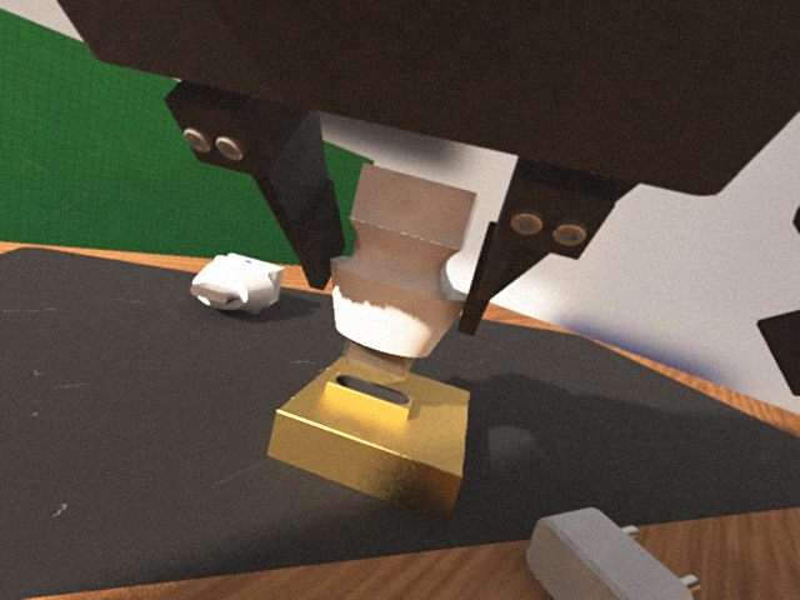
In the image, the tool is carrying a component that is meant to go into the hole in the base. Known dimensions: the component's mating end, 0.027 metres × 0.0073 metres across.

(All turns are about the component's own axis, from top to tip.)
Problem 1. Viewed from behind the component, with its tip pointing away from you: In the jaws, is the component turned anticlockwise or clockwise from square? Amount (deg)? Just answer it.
0 deg
